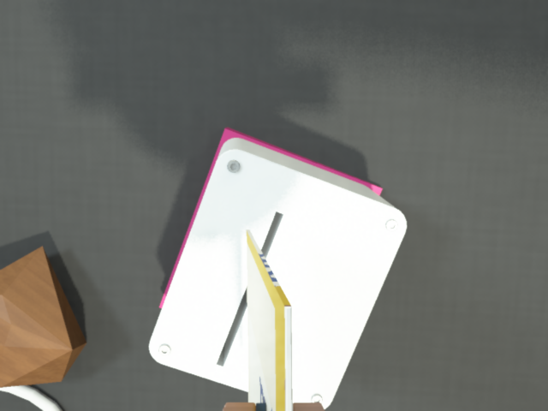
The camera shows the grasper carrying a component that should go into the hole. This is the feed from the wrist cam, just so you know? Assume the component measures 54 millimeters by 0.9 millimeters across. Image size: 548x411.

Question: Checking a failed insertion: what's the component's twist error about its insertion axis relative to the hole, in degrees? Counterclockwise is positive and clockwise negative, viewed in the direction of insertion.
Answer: 21°
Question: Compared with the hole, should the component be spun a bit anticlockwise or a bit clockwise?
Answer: clockwise
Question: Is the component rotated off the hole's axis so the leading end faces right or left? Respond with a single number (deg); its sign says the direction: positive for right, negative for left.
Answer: -3
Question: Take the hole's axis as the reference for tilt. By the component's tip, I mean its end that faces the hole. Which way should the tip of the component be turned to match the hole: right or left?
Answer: Right
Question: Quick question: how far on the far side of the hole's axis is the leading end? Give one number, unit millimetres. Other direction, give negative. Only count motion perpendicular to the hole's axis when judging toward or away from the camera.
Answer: 0
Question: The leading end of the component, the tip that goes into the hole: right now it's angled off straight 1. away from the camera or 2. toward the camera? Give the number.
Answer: 1
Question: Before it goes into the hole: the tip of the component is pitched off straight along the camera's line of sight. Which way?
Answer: Away from the lens
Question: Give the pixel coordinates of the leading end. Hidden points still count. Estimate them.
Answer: [249, 325]
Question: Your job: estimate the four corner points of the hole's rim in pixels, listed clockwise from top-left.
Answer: [276, 211], [283, 214], [223, 367], [215, 364]
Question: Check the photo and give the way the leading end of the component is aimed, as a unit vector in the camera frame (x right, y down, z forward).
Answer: [-0.10, -0.06, 0.99]
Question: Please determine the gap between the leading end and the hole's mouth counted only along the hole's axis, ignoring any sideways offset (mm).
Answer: 28 mm
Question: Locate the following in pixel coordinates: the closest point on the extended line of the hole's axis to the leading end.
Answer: [250, 325]
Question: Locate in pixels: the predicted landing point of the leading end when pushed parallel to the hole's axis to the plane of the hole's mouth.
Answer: [248, 291]
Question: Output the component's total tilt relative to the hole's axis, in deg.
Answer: 8°
